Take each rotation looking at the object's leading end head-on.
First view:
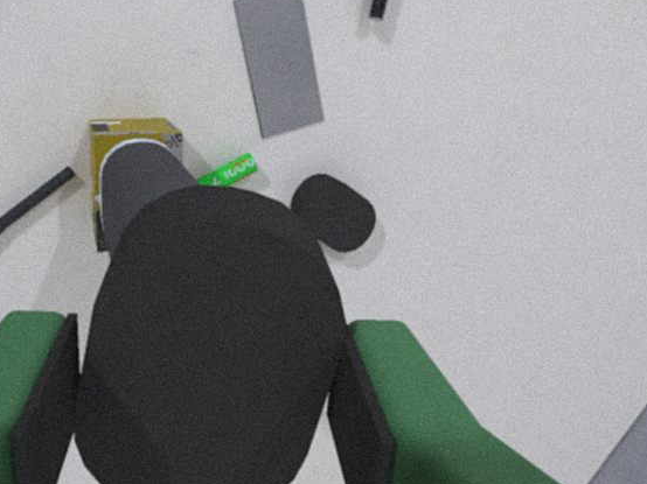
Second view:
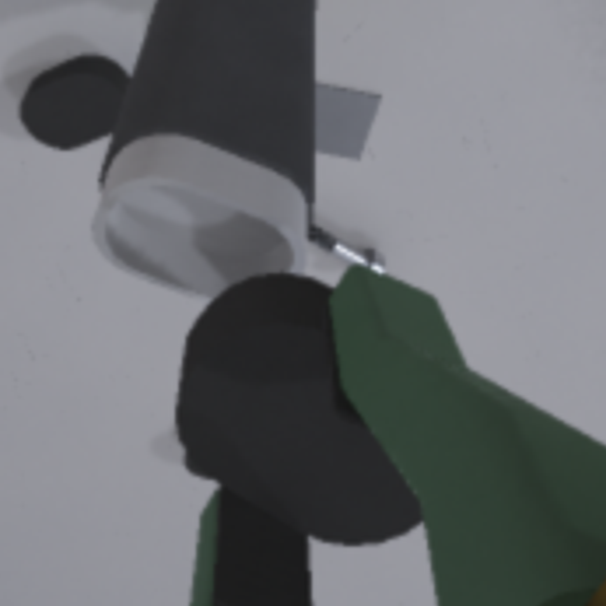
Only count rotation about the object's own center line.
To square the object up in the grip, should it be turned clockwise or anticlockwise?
Clockwise
